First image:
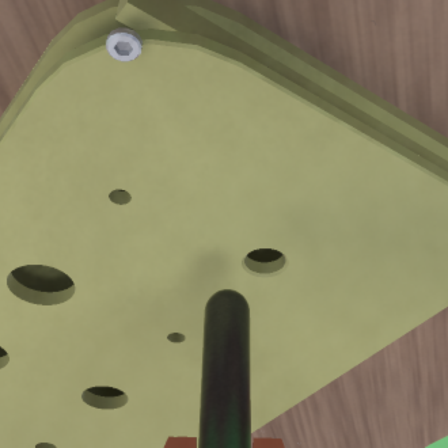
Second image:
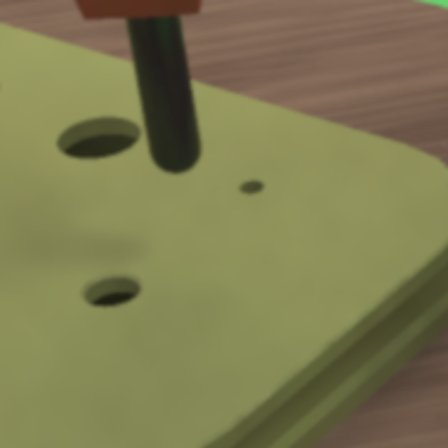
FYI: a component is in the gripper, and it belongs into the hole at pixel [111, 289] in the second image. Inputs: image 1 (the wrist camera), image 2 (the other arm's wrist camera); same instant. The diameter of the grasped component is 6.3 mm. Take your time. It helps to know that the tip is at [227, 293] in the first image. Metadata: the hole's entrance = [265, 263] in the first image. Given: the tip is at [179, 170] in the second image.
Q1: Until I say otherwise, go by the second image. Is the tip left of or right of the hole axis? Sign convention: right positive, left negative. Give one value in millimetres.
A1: +10
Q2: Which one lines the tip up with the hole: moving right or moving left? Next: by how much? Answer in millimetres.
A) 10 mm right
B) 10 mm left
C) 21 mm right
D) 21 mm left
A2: B
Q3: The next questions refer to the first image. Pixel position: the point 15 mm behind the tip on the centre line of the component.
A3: [225, 394]
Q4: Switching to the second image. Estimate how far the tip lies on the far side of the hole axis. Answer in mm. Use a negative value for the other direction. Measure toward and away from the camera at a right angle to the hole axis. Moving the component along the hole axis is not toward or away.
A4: +4
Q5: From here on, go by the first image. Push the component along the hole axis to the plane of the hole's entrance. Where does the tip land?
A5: [228, 224]
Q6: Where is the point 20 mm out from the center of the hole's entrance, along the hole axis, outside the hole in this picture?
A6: [268, 377]
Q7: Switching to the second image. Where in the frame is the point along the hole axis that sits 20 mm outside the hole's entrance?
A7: [83, 146]
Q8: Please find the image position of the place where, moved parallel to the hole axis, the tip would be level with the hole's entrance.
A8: [194, 258]
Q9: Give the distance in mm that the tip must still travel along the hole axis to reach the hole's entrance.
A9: 13 mm
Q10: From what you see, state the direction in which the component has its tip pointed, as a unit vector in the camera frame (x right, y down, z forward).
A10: [0.04, 0.82, 0.57]
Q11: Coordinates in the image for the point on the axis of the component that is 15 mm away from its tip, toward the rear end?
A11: [160, 59]
